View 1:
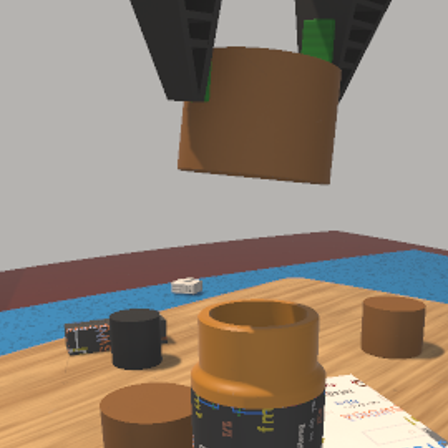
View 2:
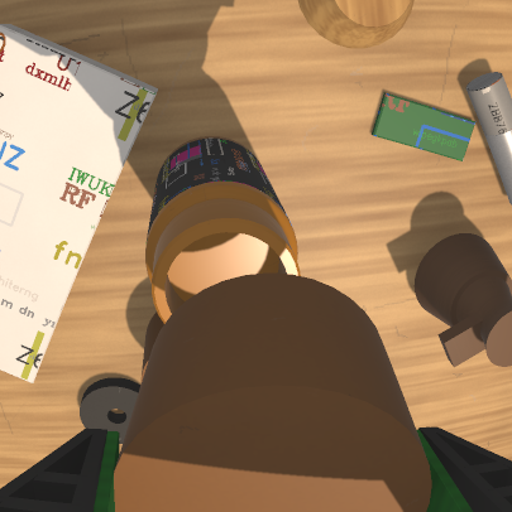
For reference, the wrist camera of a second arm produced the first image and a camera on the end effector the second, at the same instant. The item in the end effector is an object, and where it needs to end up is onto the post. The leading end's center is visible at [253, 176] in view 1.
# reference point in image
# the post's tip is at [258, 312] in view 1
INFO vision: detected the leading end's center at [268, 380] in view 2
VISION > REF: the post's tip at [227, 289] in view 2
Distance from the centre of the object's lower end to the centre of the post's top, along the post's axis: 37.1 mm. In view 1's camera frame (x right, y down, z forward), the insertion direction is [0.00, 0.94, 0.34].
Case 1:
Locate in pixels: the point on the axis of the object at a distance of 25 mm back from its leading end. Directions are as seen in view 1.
[263, 81]
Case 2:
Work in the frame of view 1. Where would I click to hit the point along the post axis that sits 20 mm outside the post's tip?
[258, 240]
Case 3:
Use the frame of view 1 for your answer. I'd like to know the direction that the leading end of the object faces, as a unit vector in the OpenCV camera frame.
[-0.10, 0.96, 0.28]
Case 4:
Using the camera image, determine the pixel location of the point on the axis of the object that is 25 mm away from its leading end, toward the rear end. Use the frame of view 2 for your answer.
[271, 488]
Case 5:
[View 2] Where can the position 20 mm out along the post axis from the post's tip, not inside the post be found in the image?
[234, 337]
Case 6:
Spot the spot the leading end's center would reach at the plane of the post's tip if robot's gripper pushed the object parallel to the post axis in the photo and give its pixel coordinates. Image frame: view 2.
[245, 281]
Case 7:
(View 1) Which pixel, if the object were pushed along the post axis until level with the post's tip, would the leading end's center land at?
[253, 316]
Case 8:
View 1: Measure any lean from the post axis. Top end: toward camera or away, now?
away
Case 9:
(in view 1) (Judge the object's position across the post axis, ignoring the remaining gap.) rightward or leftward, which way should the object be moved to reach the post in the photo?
rightward
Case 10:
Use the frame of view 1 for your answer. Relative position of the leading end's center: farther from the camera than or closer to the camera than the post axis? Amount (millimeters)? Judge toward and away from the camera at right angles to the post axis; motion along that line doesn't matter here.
closer, 4.2 mm
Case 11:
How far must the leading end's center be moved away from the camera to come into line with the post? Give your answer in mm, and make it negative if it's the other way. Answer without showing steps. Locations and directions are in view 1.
+4.2
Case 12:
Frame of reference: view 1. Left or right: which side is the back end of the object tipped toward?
Right
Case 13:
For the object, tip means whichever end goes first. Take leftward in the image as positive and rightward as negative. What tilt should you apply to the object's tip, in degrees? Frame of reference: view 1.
-6°
